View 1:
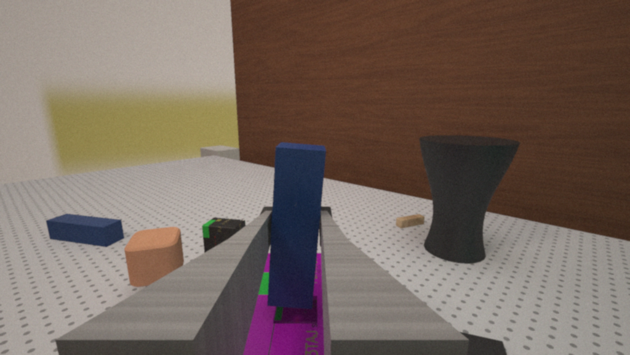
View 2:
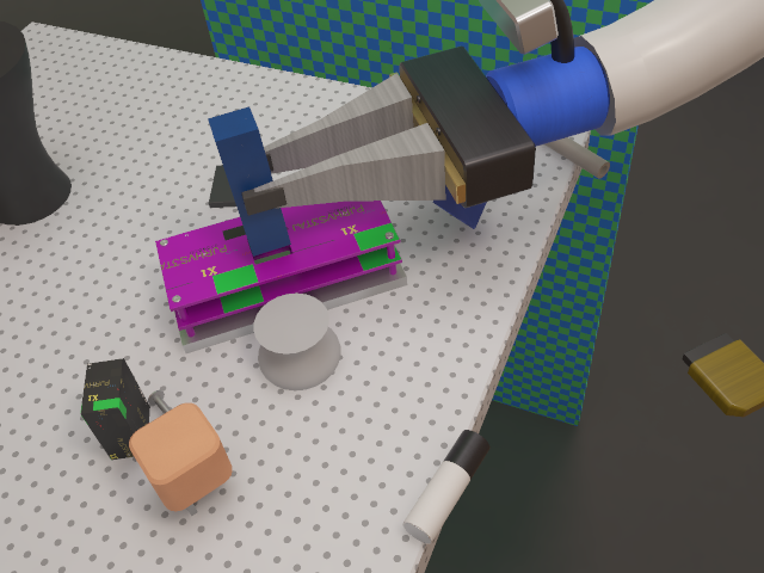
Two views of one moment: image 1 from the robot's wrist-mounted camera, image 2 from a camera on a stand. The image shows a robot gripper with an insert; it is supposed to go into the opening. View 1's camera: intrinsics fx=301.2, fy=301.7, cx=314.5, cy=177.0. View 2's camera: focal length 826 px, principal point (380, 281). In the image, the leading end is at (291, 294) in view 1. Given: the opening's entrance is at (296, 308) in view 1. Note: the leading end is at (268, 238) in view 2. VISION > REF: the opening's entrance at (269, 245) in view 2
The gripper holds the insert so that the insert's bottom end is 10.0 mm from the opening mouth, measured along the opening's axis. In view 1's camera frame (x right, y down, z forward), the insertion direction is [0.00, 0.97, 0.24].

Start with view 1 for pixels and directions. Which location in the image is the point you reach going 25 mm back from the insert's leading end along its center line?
(294, 255)
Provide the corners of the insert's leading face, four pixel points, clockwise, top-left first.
(273, 281), (312, 284), (312, 309), (267, 305)
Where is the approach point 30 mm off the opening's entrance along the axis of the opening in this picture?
(295, 263)
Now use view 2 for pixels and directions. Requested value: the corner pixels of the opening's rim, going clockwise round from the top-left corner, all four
(246, 238), (283, 227), (293, 253), (255, 264)
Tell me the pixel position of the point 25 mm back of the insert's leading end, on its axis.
(258, 208)
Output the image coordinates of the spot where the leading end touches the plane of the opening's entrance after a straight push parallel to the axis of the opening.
(270, 248)
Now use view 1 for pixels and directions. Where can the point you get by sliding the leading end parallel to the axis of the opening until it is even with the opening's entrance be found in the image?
(291, 308)
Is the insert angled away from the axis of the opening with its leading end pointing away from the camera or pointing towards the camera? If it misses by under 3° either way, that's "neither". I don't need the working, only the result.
neither
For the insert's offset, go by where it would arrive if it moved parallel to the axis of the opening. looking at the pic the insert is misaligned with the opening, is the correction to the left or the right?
to the right
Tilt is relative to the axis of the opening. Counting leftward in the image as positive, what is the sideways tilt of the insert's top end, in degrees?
-5°
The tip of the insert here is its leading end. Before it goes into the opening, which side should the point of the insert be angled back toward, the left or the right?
It should be angled back toward the right.
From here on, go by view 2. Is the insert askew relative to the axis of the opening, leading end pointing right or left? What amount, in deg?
2° right
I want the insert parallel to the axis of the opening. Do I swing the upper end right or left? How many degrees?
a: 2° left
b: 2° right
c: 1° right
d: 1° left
b
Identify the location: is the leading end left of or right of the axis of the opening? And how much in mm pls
0.2 mm right
